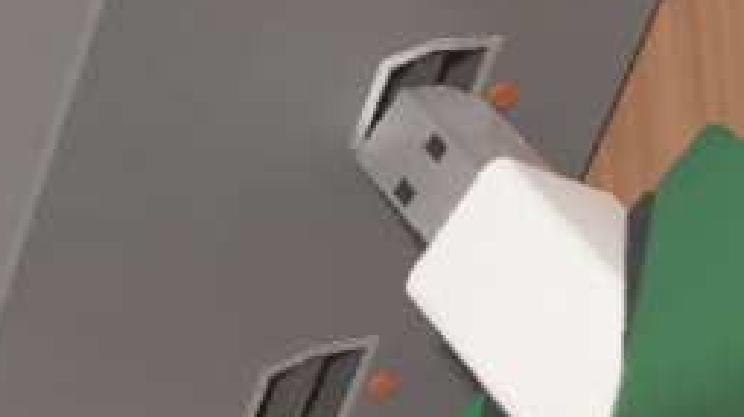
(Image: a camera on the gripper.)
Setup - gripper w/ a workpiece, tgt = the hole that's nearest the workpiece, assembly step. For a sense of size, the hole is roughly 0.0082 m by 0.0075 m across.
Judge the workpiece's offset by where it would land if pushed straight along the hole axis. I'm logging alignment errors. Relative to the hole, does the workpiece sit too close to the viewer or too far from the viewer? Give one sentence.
It sits too far from the viewer.
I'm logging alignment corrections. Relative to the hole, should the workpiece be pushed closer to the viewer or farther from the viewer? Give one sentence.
It should be pushed closer to the viewer.
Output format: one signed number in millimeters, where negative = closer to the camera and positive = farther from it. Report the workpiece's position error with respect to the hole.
1.7
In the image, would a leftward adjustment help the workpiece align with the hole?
No
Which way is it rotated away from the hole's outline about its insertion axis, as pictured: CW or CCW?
CW
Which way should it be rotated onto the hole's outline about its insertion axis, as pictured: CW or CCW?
CCW
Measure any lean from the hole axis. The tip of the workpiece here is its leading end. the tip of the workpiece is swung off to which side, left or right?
left
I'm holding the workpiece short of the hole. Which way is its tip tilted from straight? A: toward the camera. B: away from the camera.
B
